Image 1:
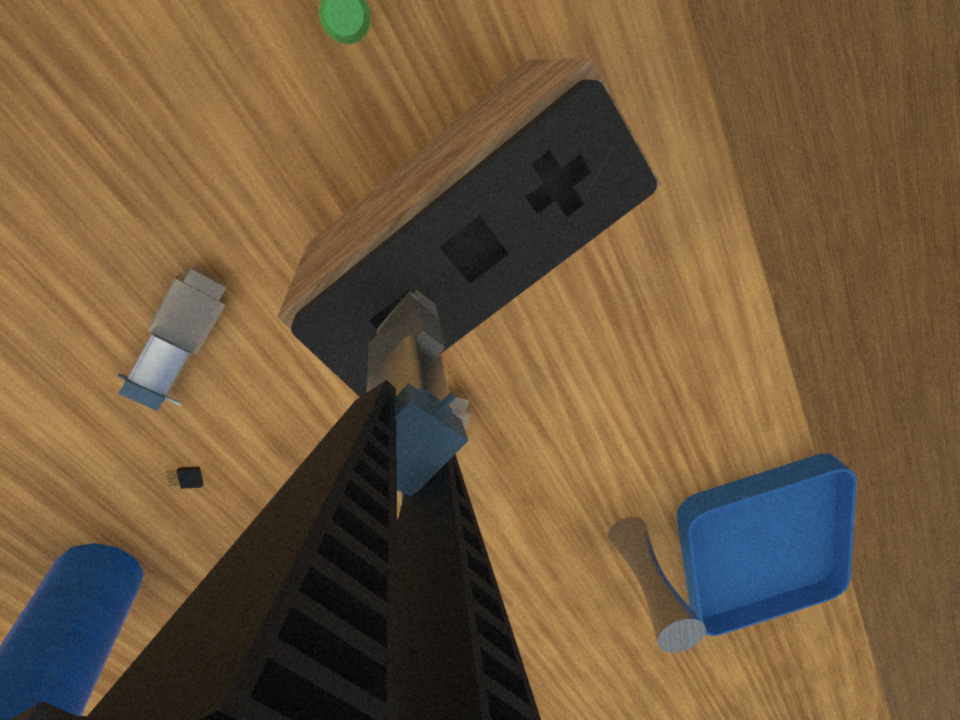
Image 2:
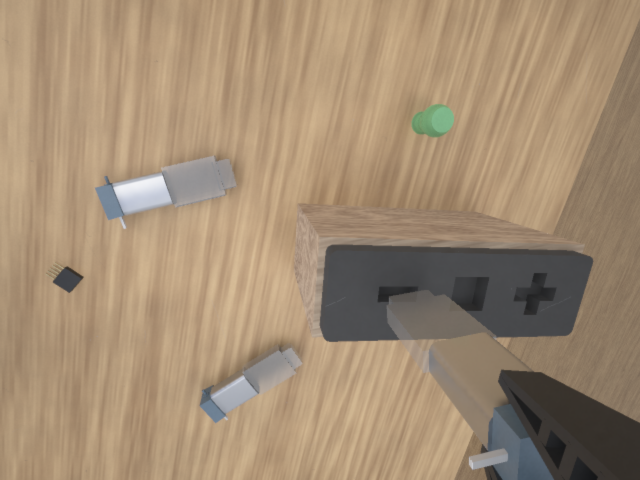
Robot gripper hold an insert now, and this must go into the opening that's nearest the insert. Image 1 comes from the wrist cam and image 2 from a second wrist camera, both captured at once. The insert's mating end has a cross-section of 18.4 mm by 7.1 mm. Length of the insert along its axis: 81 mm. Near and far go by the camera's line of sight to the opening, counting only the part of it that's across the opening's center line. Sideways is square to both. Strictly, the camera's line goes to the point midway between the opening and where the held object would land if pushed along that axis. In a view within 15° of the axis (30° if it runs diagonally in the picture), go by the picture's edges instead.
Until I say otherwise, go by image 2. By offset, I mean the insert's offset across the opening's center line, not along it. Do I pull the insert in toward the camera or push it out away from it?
Pull it in toward the camera, 2 mm.
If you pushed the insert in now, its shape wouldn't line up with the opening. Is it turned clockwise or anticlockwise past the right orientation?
It's turned anticlockwise past it.
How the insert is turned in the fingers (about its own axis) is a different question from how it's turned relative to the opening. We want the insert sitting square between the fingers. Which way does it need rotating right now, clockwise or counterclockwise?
It needs rotating clockwise, by 11°.
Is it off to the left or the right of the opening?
right
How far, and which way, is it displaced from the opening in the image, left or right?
2 mm right
